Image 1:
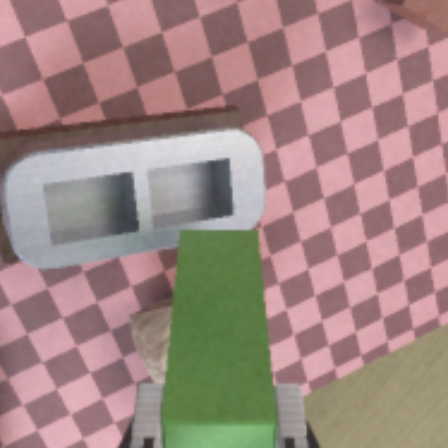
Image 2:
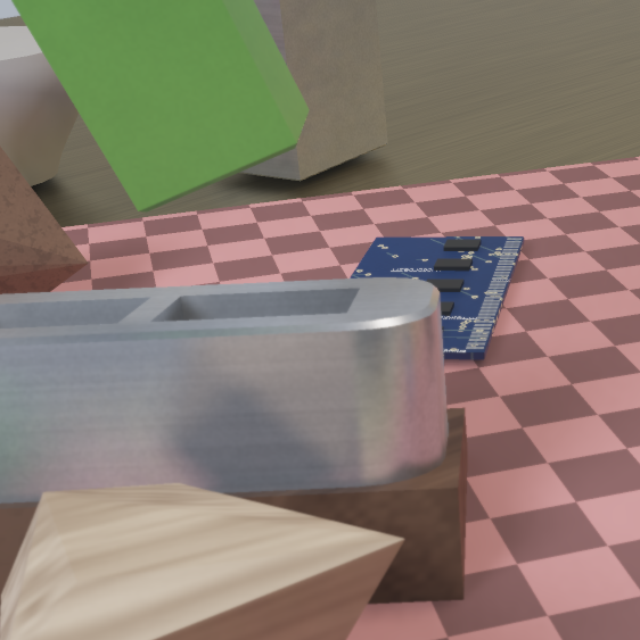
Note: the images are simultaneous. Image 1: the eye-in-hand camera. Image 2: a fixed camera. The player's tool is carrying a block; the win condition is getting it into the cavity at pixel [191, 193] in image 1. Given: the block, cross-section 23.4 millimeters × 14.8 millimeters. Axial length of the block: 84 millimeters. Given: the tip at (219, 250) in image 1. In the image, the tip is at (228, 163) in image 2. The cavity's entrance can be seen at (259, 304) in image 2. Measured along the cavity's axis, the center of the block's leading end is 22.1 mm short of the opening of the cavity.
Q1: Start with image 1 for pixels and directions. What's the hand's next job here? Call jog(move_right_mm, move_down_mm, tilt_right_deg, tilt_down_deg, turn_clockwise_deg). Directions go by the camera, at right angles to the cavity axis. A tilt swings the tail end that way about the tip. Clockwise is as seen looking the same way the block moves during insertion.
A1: jog(-1.5, -13.8, 19, -14, -2)
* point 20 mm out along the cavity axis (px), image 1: (212, 204)
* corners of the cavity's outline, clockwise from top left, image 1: (147, 169), (229, 157), (233, 215), (153, 228)
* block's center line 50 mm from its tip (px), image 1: (219, 349)
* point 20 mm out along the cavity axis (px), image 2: (246, 169)
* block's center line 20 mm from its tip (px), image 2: (151, 25)
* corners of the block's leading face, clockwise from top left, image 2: (166, 178), (306, 117), (295, 148), (146, 212)
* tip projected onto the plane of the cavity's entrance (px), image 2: (245, 323)
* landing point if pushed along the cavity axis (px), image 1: (196, 233)
